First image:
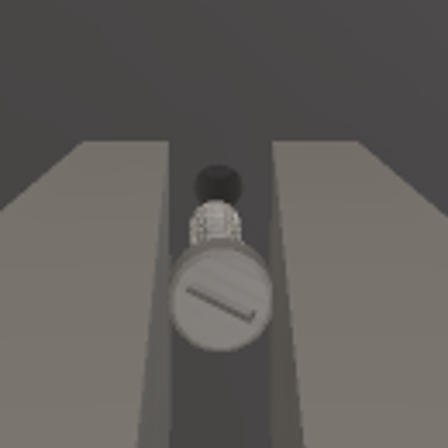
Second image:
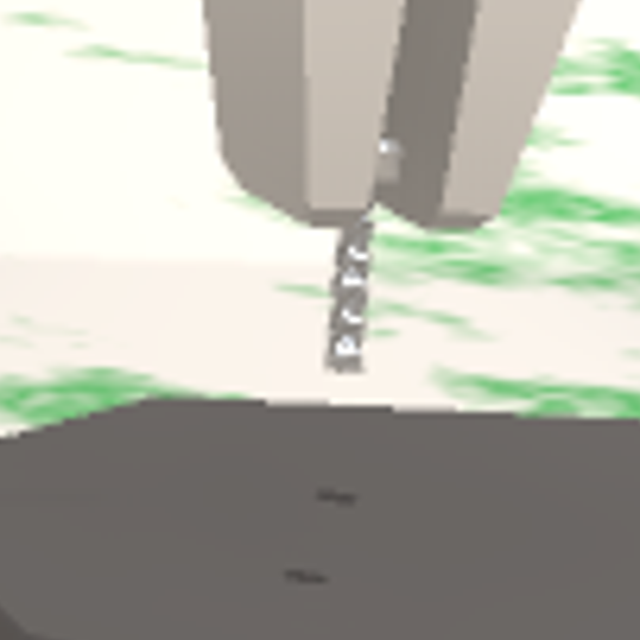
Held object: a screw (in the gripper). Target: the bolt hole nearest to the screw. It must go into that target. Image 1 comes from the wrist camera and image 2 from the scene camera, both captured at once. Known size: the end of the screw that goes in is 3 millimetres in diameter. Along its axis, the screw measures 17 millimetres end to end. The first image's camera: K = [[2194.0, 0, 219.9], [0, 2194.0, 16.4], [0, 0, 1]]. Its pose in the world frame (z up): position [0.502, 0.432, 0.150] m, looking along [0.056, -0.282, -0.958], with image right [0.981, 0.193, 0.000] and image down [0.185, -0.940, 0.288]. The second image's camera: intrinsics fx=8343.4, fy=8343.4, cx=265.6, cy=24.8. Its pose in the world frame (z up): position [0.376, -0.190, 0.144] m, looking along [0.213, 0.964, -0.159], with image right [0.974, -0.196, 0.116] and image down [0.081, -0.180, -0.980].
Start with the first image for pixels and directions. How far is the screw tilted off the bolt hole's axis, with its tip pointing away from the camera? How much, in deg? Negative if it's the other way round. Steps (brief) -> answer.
Tip at (215, 223)
10 mm back along its center line: (218, 268)
If it were straight, that would be at (215, 290)
The difference has a component of 21.3 px closer to the camera
At about 16.3 px/mm, that's 21.3 / 16.3 = 1.3 mm
Its back end leans asin(1.3 / 10) = 7° that way, so its tip points farther from the camera
=> +7
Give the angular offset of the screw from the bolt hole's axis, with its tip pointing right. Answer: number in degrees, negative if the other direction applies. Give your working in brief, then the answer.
Tip at (215, 223)
10 mm back along its center line: (218, 268)
If it were straight, that would be at (215, 290)
The difference has a component of 3.4 px right
At about 17.65 px/mm, that's 3.4 / 17.65 = 0.2 mm
Its back end leans asin(0.2 / 10) = 1° that way, so its tip points left
=> -1
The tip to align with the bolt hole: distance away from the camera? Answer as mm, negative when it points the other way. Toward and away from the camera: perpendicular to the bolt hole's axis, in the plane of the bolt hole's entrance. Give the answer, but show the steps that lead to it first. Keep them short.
The first image: tip at (215, 223), bolt hole at (218, 187)
The second image: tip at (342, 371), bolt hole at (336, 497)
Let g be the gap along the axis, d the offset away from the first image's camera, and s the offset to the right in the first image
s ≈ -0.2 mm
In the first image it looks 2.2 mm out along the axis: 0.36 g + 0.93 d = 2.2
In the second image it looks 9.0 mm out along the axis: 0.98 g - 0.19 d + 0.09 s = 9.0
Solving: g = 9.0 mm, d = -1.1 mm
=> +1.1
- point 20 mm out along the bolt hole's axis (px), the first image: (217, 316)
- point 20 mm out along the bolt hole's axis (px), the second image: (369, 225)
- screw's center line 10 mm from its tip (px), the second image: (354, 233)
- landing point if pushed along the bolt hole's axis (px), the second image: (328, 493)
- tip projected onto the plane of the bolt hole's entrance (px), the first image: (215, 171)
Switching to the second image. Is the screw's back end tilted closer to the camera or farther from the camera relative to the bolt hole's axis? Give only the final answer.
farther
